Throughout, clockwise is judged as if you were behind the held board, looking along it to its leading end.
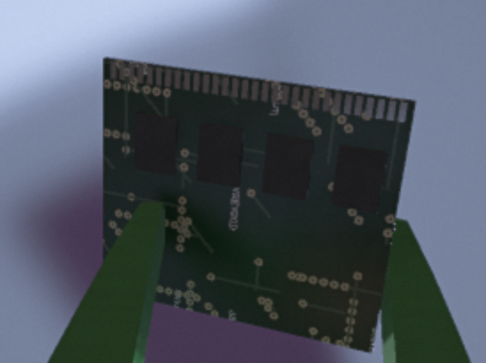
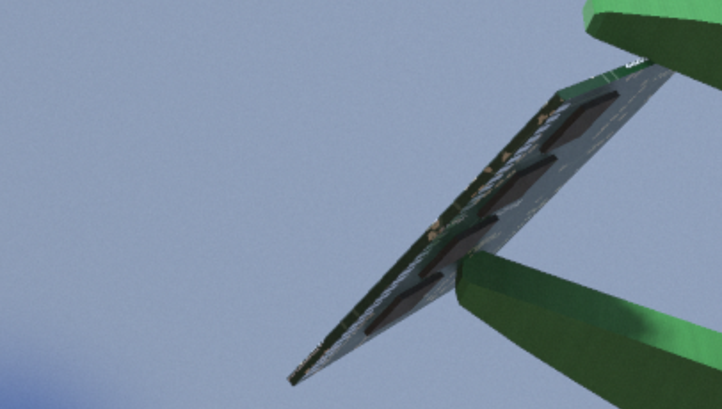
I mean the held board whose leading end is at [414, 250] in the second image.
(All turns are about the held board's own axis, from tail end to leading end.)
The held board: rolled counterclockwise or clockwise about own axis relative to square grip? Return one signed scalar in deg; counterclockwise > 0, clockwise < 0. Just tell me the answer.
15.2
